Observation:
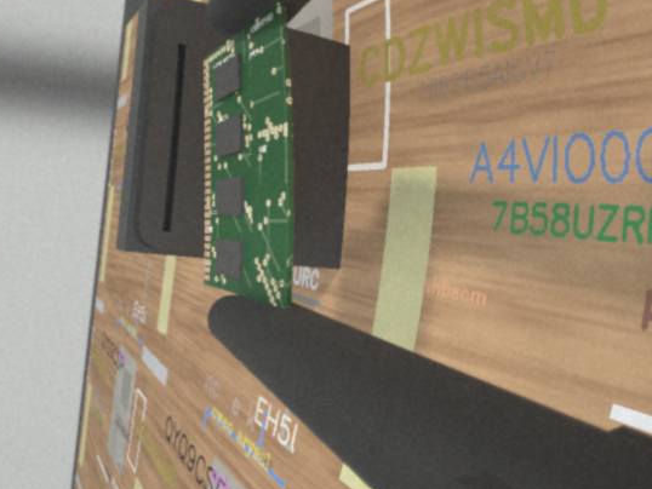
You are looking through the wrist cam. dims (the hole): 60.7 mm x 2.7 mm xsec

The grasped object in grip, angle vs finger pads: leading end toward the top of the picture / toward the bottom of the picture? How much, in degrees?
0°
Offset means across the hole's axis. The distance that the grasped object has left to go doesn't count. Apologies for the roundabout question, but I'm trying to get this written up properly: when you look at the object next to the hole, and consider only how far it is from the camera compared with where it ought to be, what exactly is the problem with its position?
It's too close to the camera
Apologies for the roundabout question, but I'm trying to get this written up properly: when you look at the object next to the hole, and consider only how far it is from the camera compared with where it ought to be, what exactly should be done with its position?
Move it farther from the camera
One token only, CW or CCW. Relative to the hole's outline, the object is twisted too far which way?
CCW
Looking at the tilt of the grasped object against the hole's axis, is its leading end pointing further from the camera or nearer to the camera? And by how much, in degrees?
0°
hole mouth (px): (175, 134)
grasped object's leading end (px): (207, 169)
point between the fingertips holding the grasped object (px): (251, 161)
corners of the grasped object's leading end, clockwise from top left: (203, 62), (208, 63), (209, 280), (203, 280)
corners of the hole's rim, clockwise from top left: (178, 43), (186, 45), (170, 232), (162, 231)
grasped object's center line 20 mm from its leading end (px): (240, 161)
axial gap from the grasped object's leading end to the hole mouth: 28.2 mm
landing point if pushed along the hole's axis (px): (173, 177)
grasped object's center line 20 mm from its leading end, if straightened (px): (240, 161)
